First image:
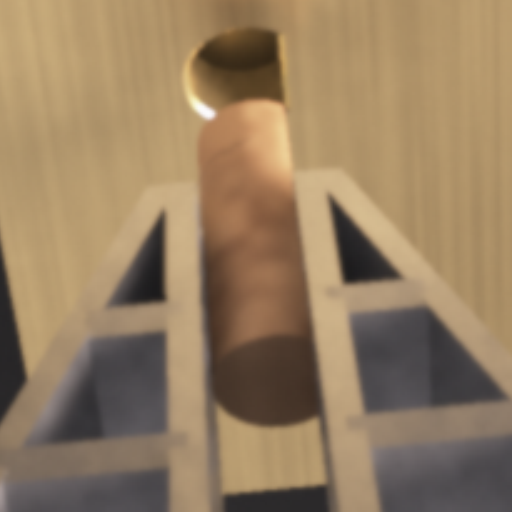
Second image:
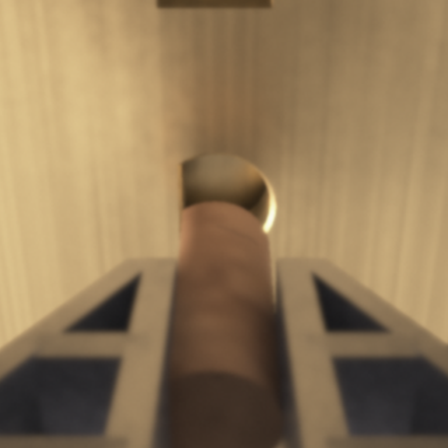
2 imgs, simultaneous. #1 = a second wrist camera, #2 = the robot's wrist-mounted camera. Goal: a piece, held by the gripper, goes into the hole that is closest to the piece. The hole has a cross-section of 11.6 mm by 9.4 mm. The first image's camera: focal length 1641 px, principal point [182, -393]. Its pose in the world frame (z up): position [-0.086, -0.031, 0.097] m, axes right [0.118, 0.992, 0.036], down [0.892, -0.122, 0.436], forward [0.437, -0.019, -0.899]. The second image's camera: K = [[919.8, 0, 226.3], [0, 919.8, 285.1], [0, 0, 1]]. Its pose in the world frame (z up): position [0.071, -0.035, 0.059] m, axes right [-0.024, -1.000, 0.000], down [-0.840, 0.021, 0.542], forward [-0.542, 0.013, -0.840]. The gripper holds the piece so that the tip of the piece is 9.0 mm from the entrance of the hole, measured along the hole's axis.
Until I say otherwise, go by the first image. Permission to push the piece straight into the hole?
Yes. It's lined up and straight, so slide it straight in.
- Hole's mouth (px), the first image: [246, 77]
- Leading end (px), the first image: [253, 144]
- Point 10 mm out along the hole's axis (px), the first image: [254, 152]
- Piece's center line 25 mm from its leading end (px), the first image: [277, 375]
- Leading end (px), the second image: [215, 250]
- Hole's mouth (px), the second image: [216, 206]
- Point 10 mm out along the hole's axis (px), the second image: [214, 255]
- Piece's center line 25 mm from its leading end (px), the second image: [211, 422]
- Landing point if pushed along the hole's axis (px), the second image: [216, 206]
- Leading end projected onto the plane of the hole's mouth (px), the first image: [246, 77]
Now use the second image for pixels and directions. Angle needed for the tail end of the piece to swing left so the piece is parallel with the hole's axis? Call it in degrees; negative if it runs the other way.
0
